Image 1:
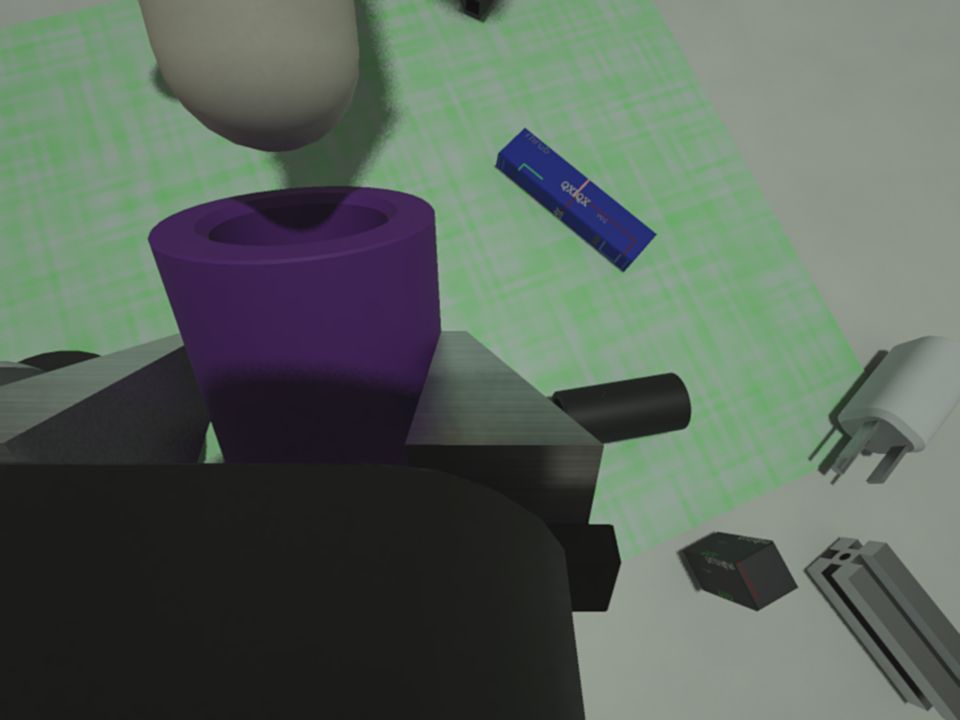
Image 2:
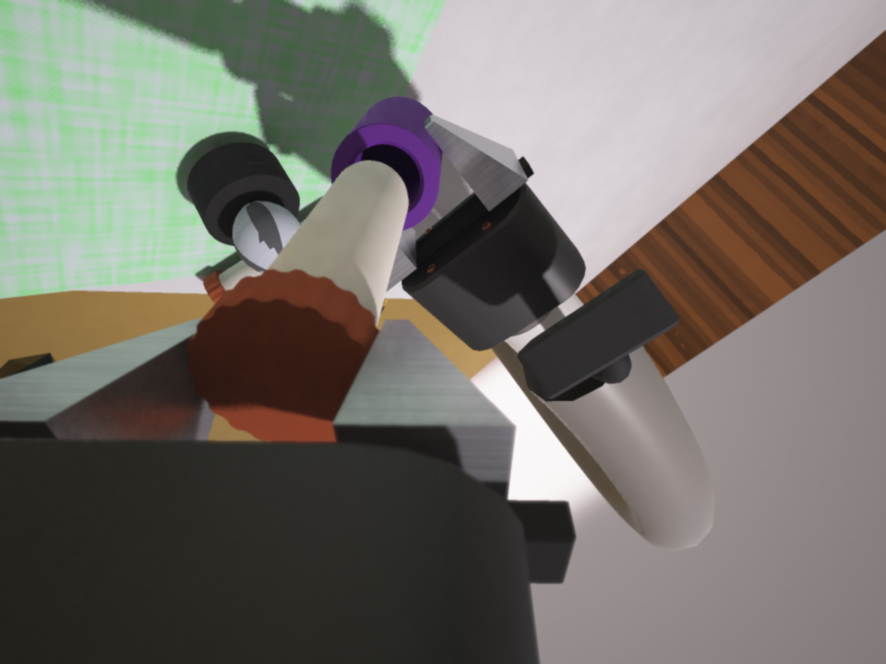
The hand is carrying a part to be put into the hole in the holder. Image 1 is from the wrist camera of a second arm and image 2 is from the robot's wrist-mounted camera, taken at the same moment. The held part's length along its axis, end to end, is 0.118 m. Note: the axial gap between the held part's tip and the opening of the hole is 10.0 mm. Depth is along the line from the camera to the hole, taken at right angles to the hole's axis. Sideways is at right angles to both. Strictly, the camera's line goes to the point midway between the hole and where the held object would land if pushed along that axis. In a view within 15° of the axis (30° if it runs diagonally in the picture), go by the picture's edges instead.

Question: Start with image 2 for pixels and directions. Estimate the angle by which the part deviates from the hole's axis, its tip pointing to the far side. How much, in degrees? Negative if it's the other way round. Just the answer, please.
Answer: +1
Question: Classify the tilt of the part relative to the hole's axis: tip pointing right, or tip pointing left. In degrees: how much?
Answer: Right, 1°
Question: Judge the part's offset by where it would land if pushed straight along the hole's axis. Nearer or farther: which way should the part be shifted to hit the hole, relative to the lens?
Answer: Nearer
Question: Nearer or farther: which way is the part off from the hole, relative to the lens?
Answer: Farther
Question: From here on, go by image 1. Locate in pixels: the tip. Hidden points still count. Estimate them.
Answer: [279, 149]
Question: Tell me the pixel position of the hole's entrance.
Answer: [300, 215]
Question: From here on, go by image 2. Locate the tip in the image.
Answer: [375, 189]
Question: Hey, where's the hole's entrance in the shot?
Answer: [385, 181]
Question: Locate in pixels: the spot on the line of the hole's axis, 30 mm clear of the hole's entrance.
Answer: [374, 207]
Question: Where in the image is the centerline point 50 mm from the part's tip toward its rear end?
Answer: [352, 238]
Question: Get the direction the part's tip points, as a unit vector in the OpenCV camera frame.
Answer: [0.03, -0.55, 0.84]
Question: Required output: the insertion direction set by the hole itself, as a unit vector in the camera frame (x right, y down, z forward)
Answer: [0.02, -0.56, 0.83]
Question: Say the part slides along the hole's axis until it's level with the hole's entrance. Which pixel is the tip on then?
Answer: [379, 181]
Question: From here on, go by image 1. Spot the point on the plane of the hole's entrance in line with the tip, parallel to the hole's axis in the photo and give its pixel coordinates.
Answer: [291, 212]
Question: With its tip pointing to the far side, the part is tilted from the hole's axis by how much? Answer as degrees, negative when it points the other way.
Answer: -1
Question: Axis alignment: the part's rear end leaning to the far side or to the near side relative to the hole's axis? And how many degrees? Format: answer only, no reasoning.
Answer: Far side, 1°
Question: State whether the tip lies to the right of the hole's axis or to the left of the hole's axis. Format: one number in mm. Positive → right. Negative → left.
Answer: -1
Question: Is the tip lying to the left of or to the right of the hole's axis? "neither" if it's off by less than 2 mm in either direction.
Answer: neither
